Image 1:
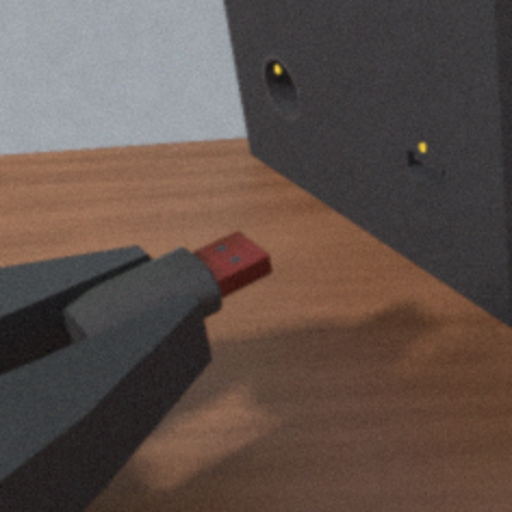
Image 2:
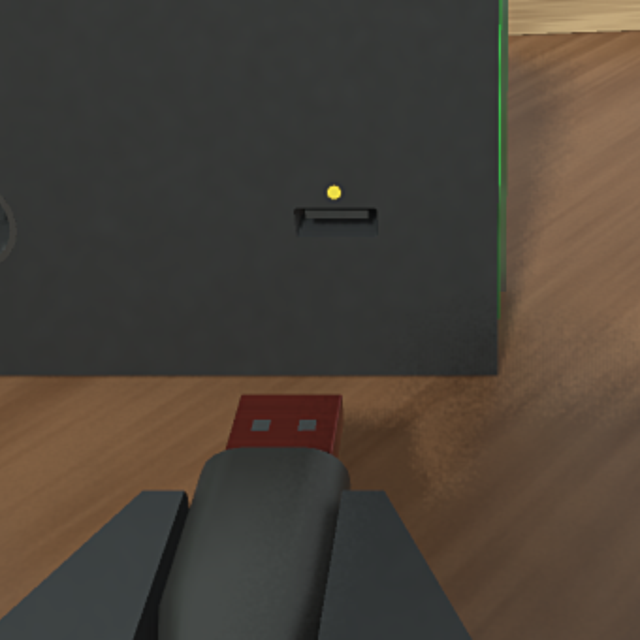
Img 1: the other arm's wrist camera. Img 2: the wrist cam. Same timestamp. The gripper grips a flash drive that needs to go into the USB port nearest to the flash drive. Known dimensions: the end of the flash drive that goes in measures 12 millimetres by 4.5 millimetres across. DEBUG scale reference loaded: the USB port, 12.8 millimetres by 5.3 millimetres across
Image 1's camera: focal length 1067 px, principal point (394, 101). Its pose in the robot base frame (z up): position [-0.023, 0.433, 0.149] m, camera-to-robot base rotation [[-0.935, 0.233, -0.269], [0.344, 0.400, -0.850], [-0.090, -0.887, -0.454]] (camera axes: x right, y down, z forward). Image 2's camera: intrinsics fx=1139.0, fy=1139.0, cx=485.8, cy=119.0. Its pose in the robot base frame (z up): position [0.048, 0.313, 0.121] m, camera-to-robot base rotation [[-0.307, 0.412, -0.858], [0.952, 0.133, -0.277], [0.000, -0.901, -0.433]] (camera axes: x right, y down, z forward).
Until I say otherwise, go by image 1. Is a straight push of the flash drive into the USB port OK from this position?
Yes. It's lined up and straight, so push it straight in.
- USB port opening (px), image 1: (426, 168)
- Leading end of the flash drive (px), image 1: (255, 251)
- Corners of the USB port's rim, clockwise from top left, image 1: (406, 148), (444, 168), (446, 190), (408, 168)
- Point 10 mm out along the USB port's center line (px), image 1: (389, 186)
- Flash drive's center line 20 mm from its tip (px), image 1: (164, 296)
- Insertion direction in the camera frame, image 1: [0.78, -0.34, 0.52]
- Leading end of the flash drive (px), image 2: (293, 407)
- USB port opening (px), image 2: (336, 222)
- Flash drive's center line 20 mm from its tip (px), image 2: (264, 535)
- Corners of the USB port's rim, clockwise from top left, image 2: (293, 207), (377, 207), (378, 237), (296, 237)
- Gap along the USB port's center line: 43 mm
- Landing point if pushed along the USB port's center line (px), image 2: (336, 221)
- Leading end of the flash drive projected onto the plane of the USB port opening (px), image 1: (425, 167)
